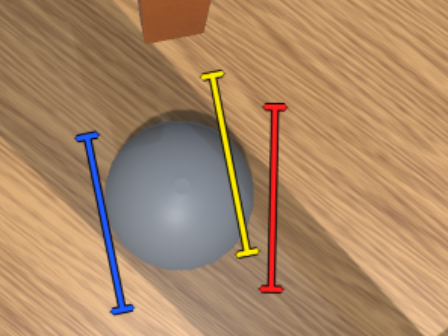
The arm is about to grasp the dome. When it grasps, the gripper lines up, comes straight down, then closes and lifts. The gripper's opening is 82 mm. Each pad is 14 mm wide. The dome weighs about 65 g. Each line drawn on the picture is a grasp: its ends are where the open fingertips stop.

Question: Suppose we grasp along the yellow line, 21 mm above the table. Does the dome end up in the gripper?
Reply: No.
